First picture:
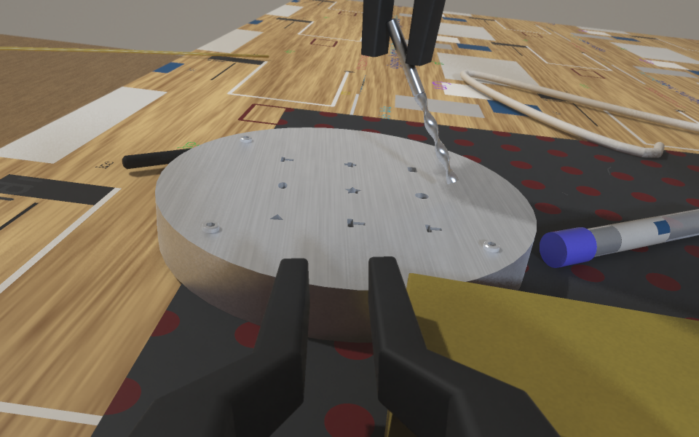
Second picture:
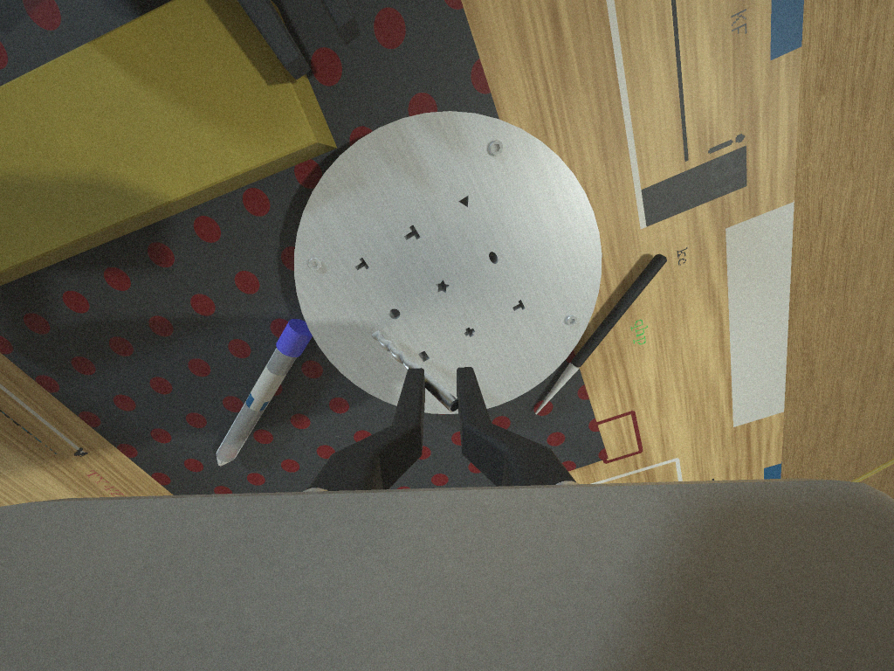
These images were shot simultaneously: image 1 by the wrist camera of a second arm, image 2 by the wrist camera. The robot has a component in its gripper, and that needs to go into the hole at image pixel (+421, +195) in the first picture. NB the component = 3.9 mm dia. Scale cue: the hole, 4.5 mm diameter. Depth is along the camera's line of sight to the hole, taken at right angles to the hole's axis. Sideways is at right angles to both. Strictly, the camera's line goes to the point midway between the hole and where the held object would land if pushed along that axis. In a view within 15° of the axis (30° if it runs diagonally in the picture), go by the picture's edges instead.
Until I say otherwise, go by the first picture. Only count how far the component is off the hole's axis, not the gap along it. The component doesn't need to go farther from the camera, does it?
No, it doesn't.
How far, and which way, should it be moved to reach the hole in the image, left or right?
9.0 mm left
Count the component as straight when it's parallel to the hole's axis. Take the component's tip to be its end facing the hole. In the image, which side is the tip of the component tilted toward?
Right
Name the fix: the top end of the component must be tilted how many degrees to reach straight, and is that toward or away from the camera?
13 degrees toward the camera
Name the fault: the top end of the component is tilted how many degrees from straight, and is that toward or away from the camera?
13 degrees away from the camera
